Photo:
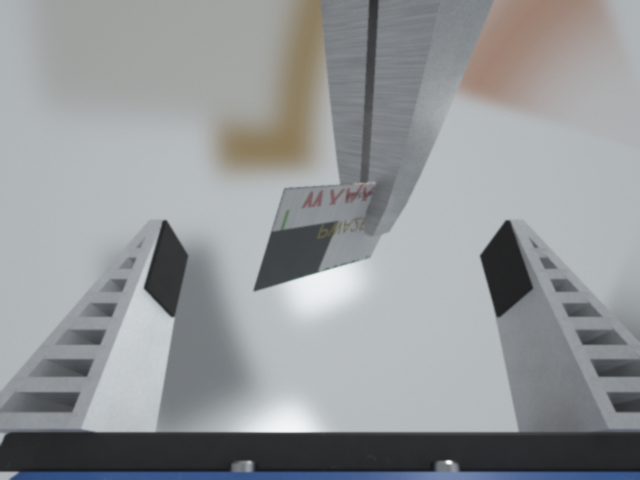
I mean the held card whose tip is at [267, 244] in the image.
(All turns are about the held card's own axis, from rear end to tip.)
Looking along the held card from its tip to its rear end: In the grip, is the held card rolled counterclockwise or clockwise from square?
Clockwise
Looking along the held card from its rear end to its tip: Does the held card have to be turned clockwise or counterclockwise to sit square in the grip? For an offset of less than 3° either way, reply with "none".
Clockwise
